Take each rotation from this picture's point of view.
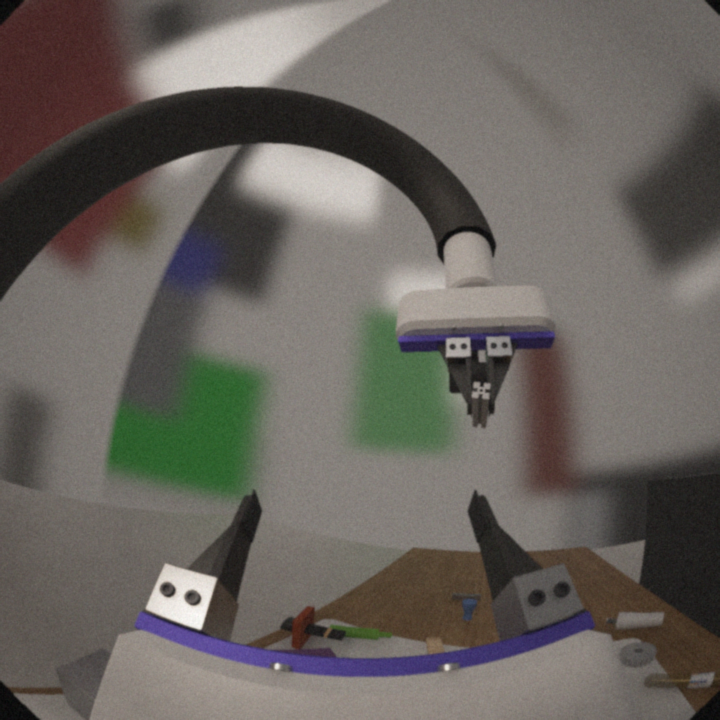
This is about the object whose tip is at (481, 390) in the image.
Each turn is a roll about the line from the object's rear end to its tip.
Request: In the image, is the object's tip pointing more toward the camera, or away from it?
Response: Toward

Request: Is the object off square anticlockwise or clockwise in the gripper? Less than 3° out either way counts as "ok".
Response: Clockwise
